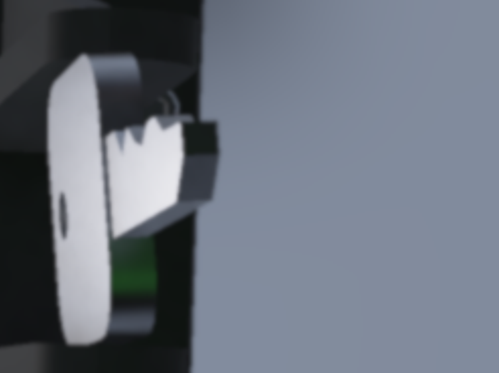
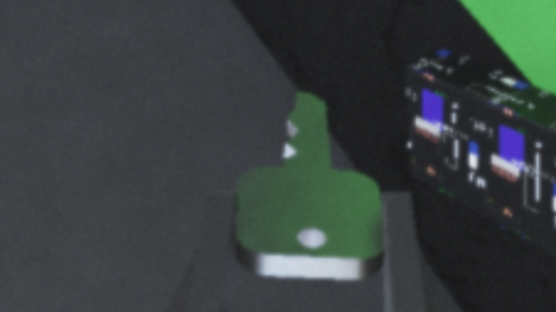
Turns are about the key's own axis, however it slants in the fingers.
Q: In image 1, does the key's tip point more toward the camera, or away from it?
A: toward

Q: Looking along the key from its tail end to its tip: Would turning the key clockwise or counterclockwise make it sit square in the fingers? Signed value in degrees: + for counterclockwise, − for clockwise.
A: +6

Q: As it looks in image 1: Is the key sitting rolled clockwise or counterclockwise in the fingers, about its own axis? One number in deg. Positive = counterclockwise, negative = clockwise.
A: +6
